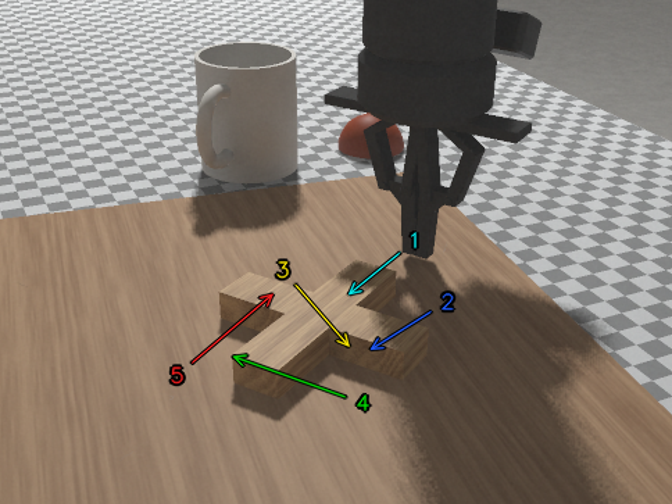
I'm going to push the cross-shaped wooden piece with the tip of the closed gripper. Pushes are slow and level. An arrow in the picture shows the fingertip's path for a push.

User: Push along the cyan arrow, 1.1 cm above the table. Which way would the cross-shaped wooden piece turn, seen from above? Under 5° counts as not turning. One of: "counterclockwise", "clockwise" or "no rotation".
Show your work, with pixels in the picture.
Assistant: The push goes from [399, 253] to [349, 293].
In the picture, it goes mostly left.
The center of mass is at [320, 322]. Projected to the push's height, it's at [320, 317].
The push's line passes through the center of mass.
Pushing left, through the center of mass, slides it with almost no turn.
Answer: no rotation
